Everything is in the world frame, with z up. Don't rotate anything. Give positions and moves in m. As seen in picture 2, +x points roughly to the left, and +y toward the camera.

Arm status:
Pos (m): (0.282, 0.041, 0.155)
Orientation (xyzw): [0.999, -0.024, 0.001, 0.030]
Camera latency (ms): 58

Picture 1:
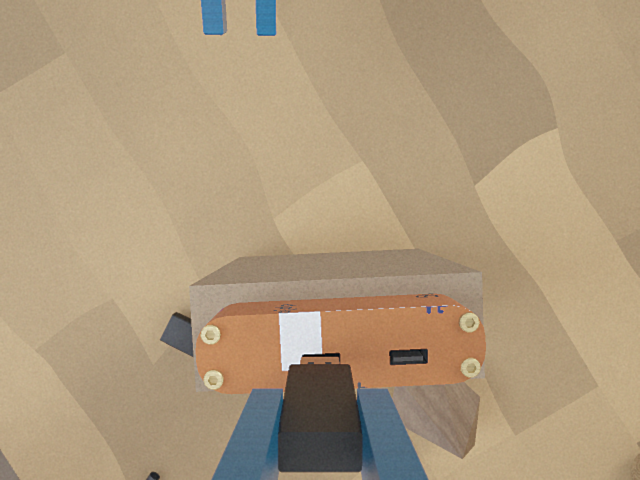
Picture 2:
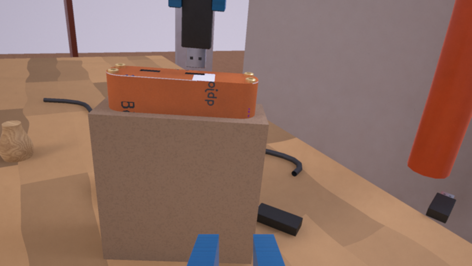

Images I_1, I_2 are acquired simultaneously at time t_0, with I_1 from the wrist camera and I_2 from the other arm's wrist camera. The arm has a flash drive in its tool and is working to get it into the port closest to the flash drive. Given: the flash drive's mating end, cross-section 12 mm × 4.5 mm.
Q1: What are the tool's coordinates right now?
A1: (0.282, 0.041, 0.155)
